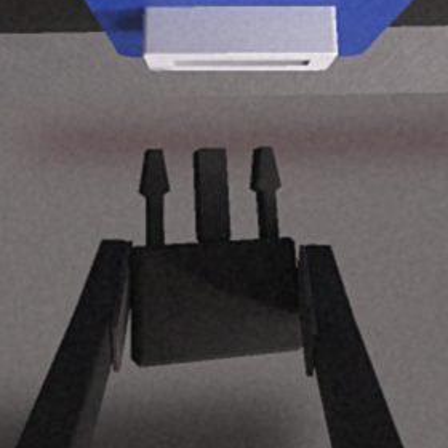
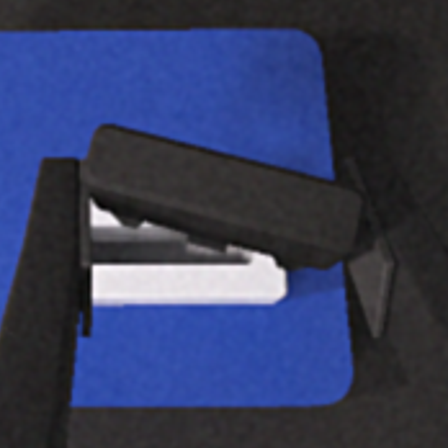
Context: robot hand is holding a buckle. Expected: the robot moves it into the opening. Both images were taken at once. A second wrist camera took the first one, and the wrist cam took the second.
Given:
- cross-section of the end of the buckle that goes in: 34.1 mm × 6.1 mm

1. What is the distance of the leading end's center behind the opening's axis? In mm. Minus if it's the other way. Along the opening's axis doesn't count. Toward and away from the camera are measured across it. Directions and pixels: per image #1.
-0.9

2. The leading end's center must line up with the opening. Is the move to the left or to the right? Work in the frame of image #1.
Right

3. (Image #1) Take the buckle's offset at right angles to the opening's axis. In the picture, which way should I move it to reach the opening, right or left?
right

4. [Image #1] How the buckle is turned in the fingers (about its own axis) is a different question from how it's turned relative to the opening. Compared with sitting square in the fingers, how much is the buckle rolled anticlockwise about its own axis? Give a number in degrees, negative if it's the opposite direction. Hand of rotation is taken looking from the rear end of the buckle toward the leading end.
-16

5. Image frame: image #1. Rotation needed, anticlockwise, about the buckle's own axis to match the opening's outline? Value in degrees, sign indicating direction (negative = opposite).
16

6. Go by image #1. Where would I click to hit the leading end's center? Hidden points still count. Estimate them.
(209, 149)

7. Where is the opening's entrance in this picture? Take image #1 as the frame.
(239, 63)

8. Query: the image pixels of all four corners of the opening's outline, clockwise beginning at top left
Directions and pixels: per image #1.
(167, 60), (311, 59), (307, 65), (169, 66)

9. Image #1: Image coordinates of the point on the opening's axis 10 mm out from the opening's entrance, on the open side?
(239, 102)

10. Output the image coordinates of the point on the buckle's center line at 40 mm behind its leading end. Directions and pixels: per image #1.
(217, 334)

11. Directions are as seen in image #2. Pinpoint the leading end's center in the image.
(209, 230)

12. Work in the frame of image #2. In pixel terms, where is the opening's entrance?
(159, 244)

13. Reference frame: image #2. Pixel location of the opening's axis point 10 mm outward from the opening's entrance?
(162, 236)

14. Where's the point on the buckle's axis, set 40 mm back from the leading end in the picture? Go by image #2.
(221, 190)

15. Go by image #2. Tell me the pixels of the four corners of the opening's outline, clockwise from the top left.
(66, 225), (251, 224), (254, 264), (66, 265)

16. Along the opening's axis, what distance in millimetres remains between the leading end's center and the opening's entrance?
21.2 mm

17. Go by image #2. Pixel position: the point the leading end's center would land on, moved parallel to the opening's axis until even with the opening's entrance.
(199, 249)

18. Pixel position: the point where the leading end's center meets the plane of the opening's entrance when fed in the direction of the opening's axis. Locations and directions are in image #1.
(209, 62)
